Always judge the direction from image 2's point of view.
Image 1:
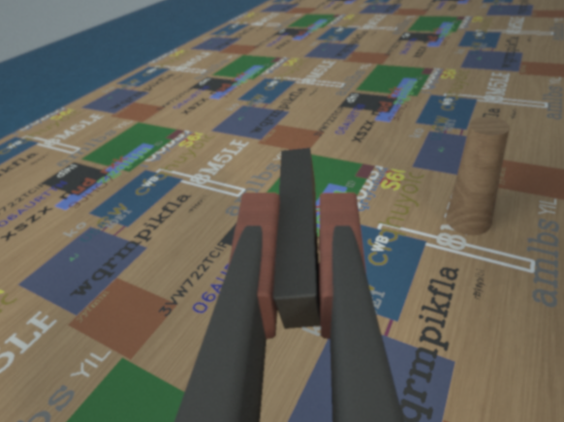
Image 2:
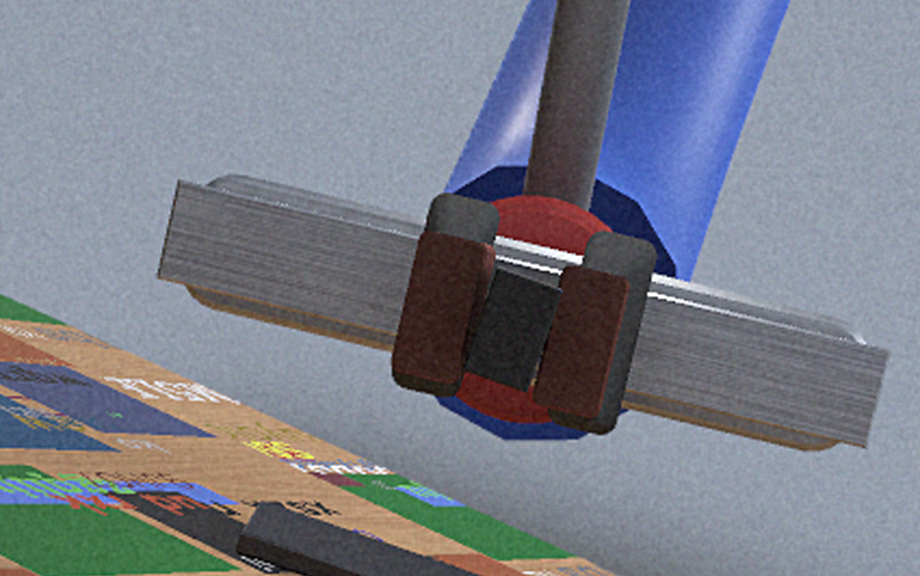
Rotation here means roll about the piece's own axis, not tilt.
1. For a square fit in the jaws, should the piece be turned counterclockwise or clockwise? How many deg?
6.0 deg counterclockwise

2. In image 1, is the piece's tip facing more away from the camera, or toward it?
away

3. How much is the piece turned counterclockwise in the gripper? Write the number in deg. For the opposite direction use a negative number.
-6.0
